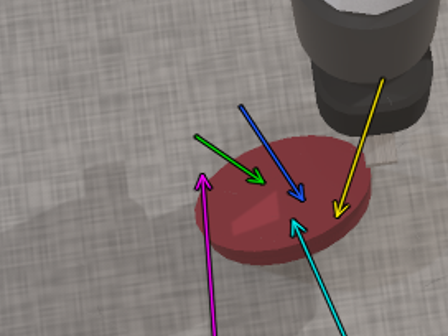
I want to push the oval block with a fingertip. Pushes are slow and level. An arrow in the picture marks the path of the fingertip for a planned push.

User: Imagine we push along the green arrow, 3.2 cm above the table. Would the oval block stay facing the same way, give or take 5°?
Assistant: Yes
